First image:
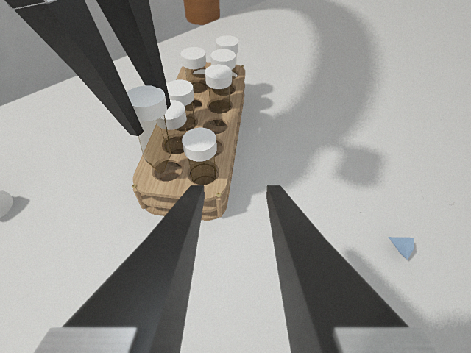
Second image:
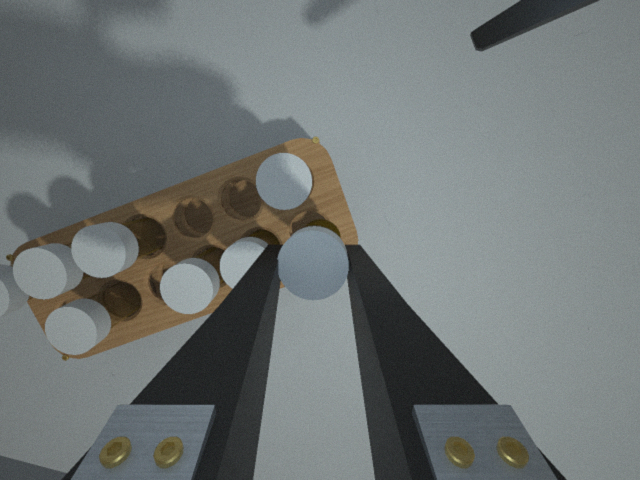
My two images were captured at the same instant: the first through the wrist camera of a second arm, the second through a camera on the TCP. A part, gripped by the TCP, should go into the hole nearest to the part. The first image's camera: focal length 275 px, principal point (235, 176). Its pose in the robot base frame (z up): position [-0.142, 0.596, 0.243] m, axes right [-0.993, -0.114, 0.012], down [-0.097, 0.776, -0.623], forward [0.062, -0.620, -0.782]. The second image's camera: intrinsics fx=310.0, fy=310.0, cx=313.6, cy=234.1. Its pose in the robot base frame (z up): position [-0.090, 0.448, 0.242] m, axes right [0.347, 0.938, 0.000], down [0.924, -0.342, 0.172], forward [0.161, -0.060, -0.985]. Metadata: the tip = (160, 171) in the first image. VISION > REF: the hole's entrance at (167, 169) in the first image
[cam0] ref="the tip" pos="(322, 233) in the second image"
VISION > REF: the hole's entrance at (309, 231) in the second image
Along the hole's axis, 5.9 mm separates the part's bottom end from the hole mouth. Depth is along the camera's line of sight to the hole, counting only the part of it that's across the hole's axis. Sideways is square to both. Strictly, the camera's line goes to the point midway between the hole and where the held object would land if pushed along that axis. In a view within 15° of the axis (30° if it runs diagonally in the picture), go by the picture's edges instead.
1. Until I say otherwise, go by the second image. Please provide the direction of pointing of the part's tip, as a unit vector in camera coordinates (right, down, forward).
[0.08, -0.17, 0.98]
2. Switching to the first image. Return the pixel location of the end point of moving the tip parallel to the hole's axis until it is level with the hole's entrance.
(162, 175)
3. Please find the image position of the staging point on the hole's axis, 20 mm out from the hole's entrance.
(163, 154)
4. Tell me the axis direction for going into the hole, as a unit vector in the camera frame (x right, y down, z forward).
[-0.01, 0.62, 0.78]
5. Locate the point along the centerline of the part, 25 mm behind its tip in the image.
(156, 151)
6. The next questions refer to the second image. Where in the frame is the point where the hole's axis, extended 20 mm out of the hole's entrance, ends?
(308, 236)
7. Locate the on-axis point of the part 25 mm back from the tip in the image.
(320, 240)
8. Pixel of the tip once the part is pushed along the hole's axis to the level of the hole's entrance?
(322, 231)
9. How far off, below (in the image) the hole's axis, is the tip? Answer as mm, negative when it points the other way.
+0.3
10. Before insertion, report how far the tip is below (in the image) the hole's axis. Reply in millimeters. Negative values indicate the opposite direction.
+0.3
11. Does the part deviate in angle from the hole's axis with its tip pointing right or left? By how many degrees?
4.4 degrees right
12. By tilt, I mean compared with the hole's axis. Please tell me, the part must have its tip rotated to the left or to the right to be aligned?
To the left.
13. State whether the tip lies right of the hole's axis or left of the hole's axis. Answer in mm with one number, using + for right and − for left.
+8.6
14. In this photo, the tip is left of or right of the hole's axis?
right
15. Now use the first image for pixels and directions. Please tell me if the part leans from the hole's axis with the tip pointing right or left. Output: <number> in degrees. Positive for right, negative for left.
-3.5
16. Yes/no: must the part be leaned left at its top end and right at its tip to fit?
yes
